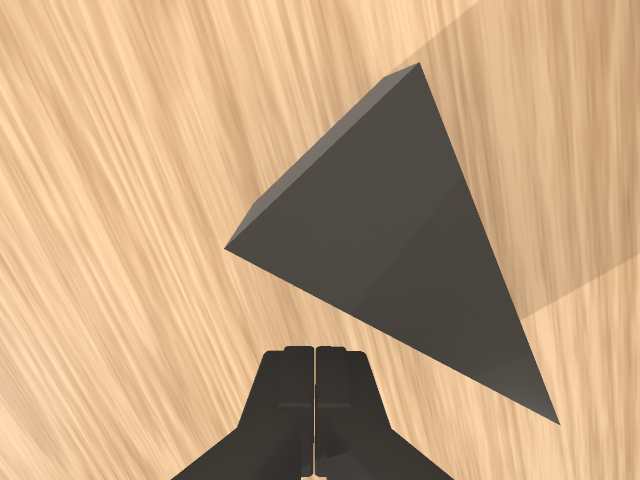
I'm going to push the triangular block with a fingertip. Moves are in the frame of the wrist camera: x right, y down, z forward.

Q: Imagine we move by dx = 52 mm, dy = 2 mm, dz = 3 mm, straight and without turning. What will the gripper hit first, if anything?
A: The triangular block

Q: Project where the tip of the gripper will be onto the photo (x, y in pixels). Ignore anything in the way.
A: (532, 380)

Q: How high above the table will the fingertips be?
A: 24 mm

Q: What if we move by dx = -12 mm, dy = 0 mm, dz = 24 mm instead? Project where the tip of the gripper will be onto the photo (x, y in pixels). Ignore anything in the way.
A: (274, 349)

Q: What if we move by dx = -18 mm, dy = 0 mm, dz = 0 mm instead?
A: (238, 377)

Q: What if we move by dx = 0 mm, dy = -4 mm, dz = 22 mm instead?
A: (316, 336)

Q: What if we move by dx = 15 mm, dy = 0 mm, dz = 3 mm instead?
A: (376, 373)
